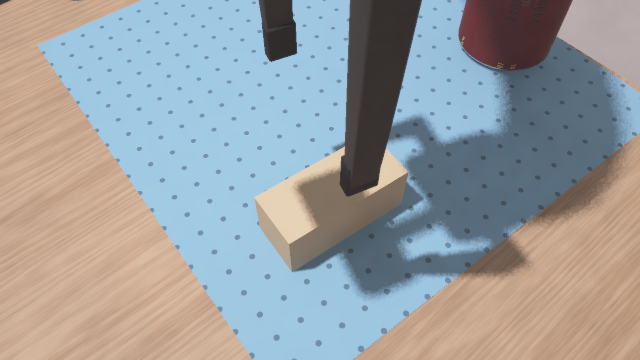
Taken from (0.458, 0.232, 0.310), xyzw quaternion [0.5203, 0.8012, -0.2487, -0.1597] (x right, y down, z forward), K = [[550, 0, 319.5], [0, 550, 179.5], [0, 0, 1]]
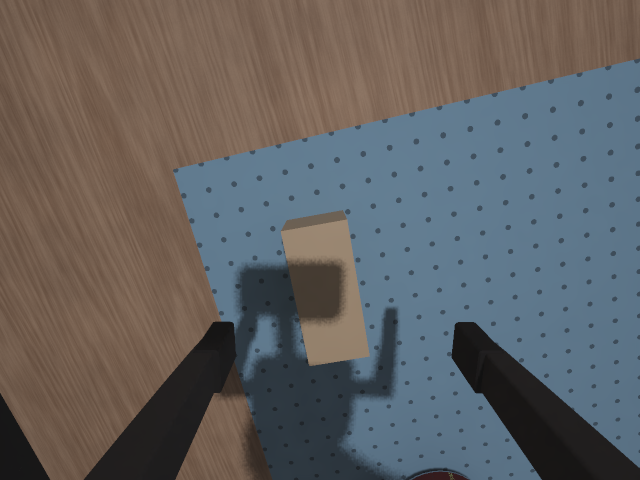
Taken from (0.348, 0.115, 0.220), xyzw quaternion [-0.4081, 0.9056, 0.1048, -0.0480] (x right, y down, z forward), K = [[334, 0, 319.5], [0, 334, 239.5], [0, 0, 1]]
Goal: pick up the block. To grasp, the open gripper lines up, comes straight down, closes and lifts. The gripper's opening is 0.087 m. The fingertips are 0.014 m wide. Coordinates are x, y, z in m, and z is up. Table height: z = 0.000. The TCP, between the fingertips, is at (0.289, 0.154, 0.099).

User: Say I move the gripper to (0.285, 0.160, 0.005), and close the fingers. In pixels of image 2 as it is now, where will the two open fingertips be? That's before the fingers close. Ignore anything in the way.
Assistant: (267, 277) and (395, 277)

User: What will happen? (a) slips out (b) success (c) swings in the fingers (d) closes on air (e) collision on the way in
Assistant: b
